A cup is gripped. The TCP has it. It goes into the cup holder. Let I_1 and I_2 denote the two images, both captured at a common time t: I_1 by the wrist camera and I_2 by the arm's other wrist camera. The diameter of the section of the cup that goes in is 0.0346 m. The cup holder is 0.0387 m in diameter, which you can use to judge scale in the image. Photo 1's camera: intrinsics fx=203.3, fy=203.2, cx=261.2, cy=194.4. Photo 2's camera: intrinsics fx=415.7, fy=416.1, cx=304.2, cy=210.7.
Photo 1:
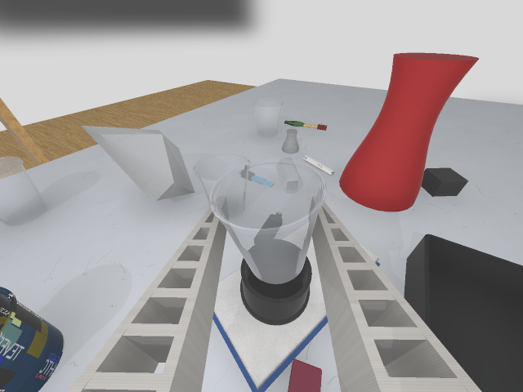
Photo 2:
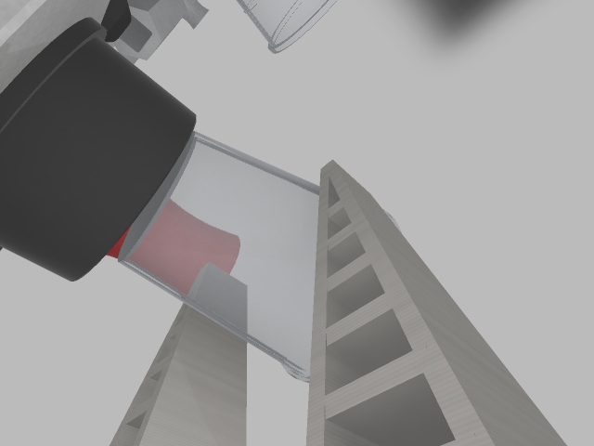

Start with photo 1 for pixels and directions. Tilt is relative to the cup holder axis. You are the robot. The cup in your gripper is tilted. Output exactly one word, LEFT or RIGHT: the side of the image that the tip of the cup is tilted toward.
RIGHT
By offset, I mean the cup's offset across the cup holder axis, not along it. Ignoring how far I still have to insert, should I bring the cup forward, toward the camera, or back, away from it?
I should bring it forward.
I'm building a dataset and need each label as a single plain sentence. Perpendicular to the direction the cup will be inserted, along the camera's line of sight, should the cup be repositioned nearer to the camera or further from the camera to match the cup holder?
It should be repositioned nearer to the camera.
